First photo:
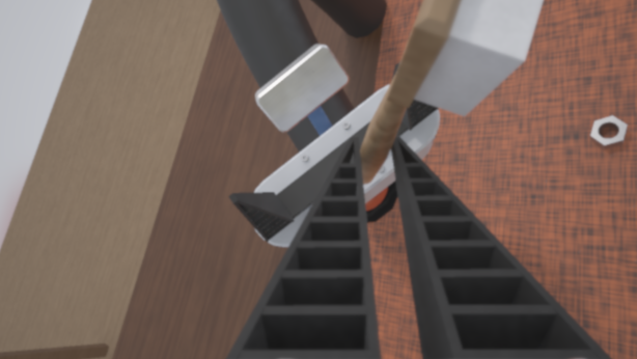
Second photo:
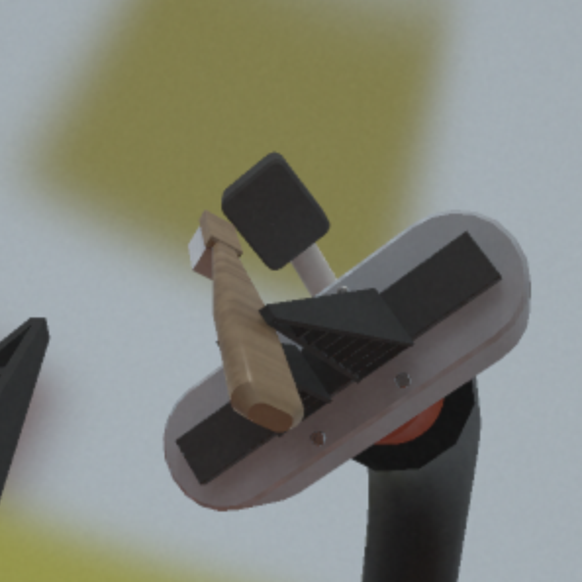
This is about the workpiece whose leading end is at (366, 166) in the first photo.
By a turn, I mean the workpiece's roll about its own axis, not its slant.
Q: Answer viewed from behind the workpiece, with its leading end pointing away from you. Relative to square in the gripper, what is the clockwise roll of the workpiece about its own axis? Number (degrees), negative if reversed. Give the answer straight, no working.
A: 20
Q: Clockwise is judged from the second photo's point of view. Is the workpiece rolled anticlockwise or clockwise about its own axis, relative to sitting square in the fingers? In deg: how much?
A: anticlockwise, 20°
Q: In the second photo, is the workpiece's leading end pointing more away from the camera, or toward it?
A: toward
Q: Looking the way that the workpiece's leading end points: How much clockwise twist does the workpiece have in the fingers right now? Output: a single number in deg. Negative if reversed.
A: 20
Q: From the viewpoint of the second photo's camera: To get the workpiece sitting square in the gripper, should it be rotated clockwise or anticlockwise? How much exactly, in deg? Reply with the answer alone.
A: clockwise, 20°
